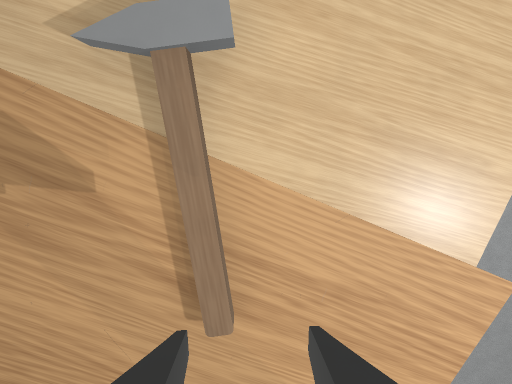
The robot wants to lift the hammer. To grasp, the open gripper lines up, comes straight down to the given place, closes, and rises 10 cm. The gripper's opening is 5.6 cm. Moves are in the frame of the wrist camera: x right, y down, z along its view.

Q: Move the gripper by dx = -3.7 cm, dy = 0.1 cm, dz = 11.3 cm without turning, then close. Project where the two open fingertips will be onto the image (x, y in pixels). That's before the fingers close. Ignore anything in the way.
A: (174, 275) and (240, 273)

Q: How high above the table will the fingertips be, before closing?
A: 2.8 cm

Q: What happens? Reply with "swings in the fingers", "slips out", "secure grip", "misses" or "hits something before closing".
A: misses
